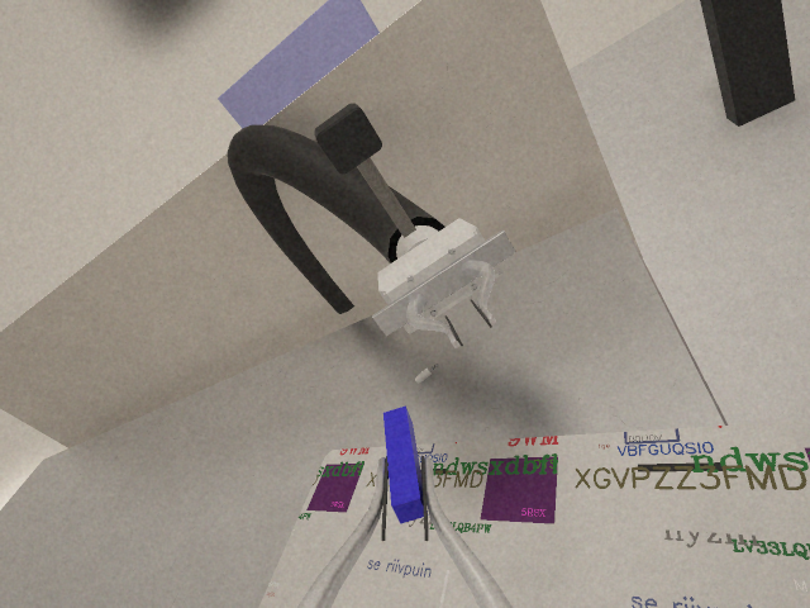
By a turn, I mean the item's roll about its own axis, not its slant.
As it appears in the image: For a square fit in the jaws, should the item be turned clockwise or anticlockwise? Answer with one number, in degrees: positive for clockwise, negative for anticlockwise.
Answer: +16.9
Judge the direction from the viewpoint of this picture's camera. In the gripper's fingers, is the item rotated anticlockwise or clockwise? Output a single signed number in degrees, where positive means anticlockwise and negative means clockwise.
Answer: +16.9
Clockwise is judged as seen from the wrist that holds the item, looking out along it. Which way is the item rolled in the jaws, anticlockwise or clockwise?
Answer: anticlockwise
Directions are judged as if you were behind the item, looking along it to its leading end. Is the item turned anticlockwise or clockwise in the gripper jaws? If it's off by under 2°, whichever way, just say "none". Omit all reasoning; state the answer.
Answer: anticlockwise
